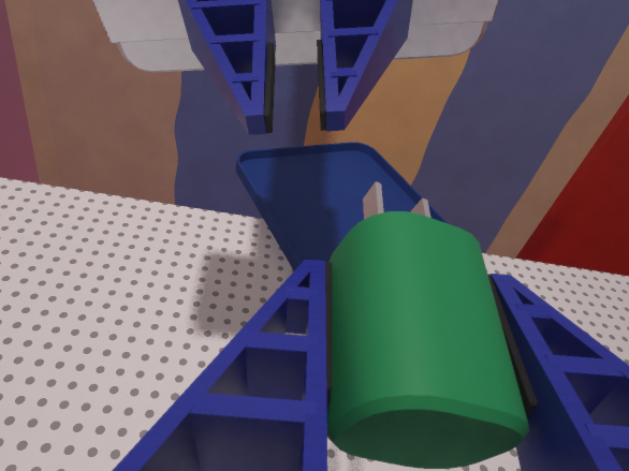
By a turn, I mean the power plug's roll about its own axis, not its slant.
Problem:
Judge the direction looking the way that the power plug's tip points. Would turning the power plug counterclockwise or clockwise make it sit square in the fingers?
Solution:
Counterclockwise
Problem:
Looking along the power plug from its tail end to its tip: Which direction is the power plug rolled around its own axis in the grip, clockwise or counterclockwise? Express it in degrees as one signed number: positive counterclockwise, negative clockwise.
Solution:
-19
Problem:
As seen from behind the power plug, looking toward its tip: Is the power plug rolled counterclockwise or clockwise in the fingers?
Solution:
Clockwise
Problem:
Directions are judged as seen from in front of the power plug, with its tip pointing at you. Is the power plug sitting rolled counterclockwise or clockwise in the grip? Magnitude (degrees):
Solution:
19° counterclockwise
